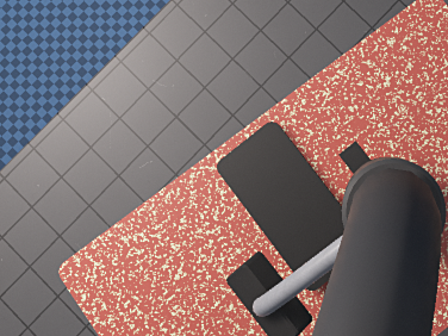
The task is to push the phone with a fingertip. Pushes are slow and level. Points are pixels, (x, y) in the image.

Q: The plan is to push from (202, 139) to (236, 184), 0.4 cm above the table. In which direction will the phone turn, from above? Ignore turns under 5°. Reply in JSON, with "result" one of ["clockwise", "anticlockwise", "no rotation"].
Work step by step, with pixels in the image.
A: In the image, it goes mostly down.
The center of mass is at (291, 204).
The push's line passes left of the center of mass.
Pushing down, left of the center of mass, turns it counterclockwise.
Answer: {"result": "anticlockwise"}
